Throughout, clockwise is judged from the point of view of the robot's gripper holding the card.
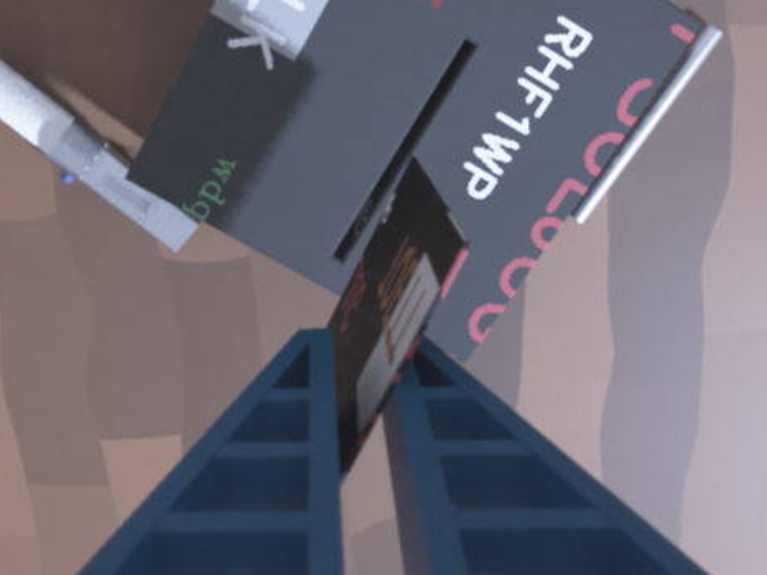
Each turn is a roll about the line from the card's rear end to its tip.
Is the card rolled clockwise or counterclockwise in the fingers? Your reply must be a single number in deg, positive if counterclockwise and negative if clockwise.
-26.3
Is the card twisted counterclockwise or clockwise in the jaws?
Clockwise
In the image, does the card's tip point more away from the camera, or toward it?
Away
